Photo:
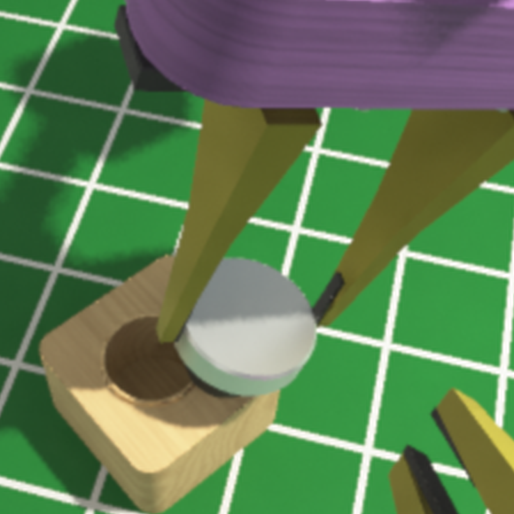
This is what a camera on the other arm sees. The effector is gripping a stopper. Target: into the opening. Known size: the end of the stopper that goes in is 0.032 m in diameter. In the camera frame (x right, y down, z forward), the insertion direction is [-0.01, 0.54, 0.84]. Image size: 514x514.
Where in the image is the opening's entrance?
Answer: (151, 357)
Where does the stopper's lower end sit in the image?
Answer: (220, 365)
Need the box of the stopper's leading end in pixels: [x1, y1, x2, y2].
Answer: [185, 334, 255, 398]
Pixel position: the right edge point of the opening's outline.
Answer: (199, 356)
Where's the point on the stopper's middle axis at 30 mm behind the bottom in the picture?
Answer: (248, 317)
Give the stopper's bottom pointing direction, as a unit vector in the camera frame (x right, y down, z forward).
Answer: [-0.26, 0.57, 0.78]
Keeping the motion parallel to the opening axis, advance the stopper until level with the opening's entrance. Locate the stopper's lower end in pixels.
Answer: (220, 370)
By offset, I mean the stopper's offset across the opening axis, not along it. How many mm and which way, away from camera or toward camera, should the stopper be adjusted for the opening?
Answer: 5 mm away from the camera.
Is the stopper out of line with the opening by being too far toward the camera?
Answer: Yes
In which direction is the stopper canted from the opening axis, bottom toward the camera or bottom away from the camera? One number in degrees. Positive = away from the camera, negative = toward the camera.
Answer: -3
